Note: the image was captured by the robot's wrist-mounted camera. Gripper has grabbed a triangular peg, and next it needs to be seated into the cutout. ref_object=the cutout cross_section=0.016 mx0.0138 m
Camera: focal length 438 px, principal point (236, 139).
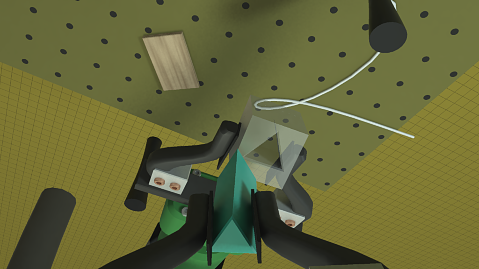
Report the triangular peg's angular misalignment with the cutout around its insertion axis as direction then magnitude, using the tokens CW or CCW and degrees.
CCW 20

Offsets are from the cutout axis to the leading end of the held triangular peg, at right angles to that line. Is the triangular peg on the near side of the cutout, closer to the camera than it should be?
No

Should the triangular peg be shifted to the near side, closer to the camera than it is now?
Yes

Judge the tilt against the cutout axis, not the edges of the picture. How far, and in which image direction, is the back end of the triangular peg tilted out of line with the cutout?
2° to the left

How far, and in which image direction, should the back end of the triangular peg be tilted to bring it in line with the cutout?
2° to the right

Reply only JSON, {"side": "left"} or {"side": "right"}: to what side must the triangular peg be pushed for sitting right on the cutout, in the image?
{"side": "right"}

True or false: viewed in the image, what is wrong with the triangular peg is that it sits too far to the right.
False

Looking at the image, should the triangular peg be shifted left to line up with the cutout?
No
